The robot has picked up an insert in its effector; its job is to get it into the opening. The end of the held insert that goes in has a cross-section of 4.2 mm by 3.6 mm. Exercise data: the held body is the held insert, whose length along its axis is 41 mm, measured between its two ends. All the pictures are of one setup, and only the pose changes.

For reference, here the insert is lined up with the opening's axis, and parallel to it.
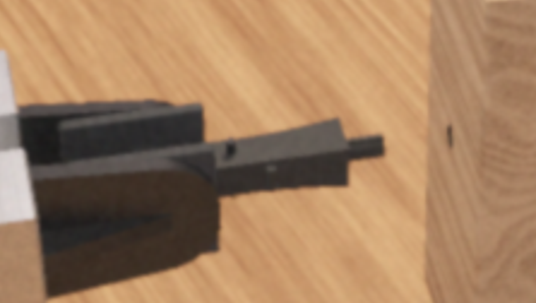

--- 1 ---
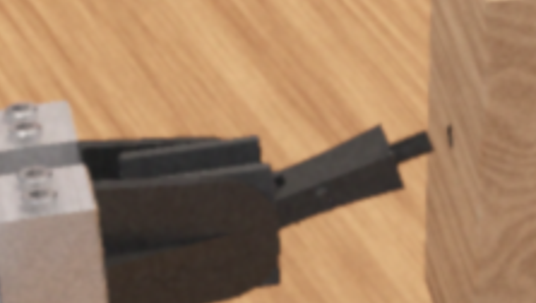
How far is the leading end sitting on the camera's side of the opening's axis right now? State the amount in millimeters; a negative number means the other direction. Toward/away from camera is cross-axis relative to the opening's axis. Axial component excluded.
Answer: 1
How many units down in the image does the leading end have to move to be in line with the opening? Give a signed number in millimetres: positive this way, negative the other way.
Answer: 0
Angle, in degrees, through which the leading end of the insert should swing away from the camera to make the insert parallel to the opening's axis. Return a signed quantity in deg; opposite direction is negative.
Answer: 12.6
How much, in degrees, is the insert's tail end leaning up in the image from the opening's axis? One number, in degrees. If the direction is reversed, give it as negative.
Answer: -13.3
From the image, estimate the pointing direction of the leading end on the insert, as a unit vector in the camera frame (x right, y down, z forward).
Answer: [0.92, -0.35, -0.17]

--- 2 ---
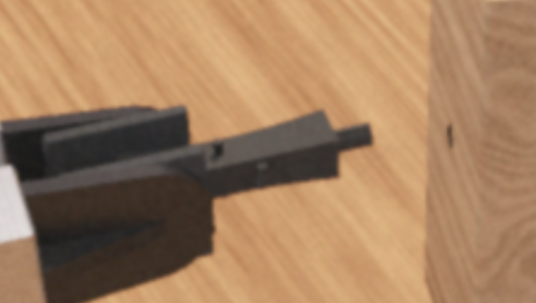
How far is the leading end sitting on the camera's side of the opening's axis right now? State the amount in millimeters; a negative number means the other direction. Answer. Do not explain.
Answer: 5
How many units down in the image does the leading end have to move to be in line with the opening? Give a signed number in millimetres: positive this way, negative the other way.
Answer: 2
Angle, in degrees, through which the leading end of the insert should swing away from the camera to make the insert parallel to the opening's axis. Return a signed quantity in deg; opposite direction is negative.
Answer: -2.9
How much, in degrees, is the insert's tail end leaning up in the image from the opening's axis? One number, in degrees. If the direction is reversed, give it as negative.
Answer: -4.4
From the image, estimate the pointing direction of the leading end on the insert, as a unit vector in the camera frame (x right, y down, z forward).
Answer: [0.97, -0.22, 0.10]

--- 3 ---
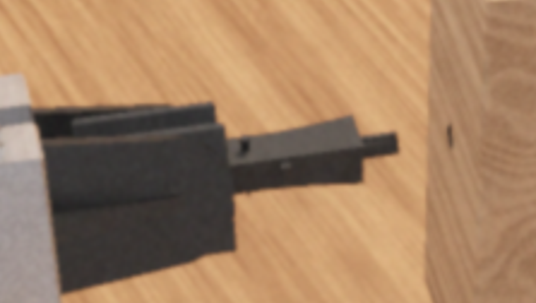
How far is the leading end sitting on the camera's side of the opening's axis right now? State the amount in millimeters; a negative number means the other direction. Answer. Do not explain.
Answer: 0
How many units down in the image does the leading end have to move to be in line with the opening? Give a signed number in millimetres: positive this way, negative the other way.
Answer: 0
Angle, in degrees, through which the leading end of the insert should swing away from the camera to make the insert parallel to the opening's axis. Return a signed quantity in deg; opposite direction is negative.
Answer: 0.3
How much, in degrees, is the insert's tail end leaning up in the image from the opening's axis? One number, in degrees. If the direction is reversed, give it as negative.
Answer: 0.2
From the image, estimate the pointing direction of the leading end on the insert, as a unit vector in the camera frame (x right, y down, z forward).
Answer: [0.99, -0.14, 0.05]
